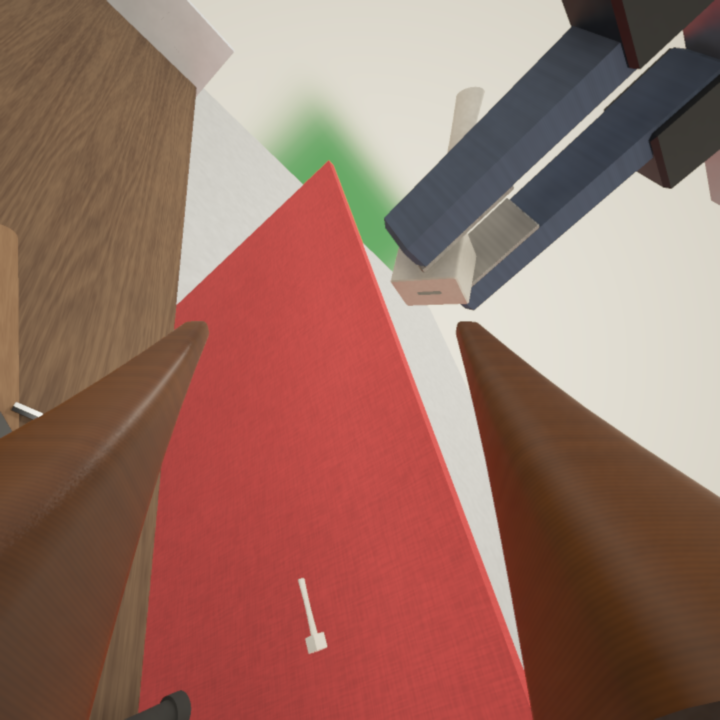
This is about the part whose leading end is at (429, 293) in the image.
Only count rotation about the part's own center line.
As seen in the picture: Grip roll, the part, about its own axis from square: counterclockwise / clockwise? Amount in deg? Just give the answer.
Clockwise, 12°
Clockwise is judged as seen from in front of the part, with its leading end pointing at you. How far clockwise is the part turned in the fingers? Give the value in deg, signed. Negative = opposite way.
12
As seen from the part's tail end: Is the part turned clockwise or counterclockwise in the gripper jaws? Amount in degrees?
Counterclockwise, 12°
